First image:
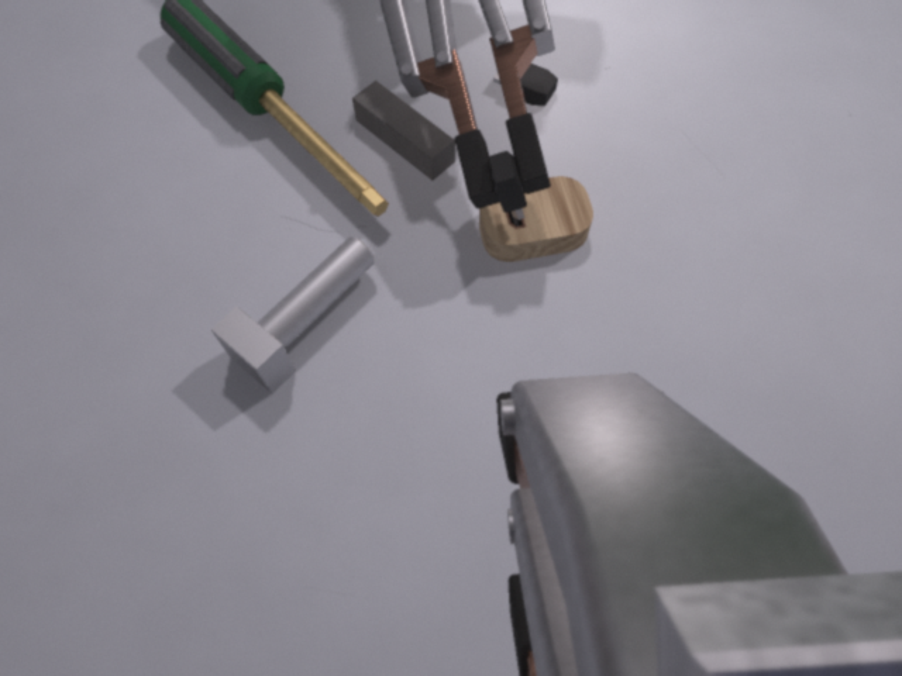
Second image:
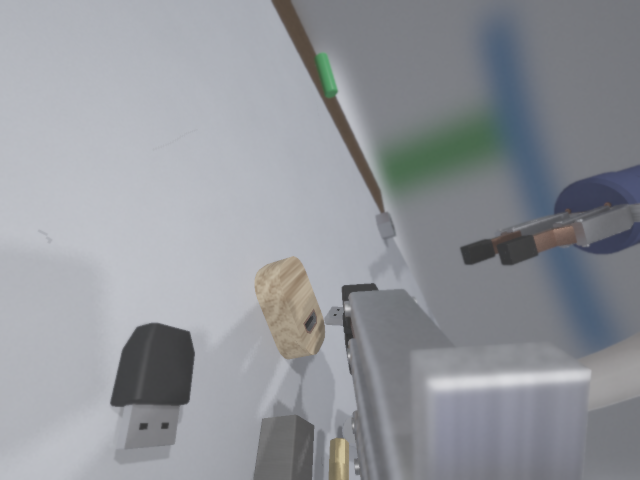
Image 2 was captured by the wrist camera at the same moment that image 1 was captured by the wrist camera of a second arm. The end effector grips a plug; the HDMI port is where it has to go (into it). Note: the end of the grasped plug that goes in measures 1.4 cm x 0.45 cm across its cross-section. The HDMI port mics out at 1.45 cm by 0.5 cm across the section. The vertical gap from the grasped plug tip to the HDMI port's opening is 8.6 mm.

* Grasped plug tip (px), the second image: (328, 316)
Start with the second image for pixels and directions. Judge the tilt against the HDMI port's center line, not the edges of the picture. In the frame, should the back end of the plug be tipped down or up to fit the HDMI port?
up
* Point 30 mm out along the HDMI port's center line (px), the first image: (519, 167)
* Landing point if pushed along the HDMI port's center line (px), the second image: (312, 319)
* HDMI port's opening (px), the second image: (311, 322)
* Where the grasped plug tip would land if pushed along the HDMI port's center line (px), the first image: (515, 217)
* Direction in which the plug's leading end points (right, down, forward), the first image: [0.28, 0.36, 0.89]
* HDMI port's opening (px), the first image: (513, 212)
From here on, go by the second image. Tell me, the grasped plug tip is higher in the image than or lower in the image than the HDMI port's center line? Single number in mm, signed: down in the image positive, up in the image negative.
-0.9
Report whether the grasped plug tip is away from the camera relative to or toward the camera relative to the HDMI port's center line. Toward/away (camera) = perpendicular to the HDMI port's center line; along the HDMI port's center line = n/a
Away
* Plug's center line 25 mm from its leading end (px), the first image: (503, 171)
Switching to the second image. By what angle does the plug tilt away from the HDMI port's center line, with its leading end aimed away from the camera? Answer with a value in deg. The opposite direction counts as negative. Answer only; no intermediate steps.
-6
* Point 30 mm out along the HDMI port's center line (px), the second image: (369, 309)
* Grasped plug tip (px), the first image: (516, 205)
